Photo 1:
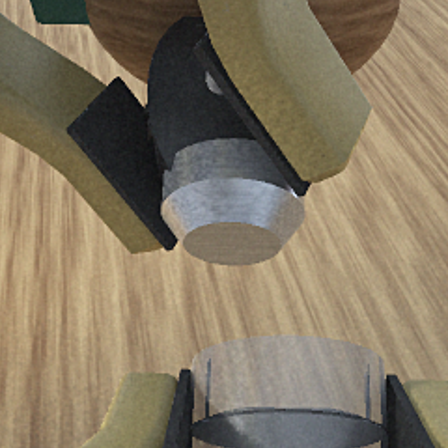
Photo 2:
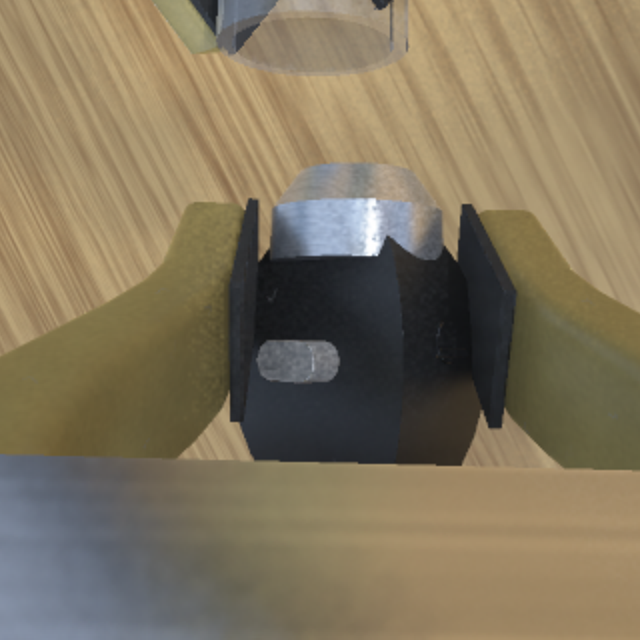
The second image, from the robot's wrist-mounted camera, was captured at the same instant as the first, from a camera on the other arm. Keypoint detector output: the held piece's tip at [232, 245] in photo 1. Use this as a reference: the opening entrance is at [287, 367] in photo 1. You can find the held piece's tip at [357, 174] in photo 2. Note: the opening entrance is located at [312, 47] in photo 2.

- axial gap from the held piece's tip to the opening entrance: 18.0 mm
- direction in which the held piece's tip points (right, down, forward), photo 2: [0.03, -0.98, 0.21]
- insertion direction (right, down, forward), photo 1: [-0.03, 0.92, -0.38]
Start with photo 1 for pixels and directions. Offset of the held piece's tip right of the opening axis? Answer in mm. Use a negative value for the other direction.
-7.8
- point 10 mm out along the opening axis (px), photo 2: [310, 120]
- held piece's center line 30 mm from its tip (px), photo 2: [353, 430]
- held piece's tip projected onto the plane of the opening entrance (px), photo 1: [228, 366]
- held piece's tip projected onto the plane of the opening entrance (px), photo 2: [359, 34]
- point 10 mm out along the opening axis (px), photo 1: [287, 297]
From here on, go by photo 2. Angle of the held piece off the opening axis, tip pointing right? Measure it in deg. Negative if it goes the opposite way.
0
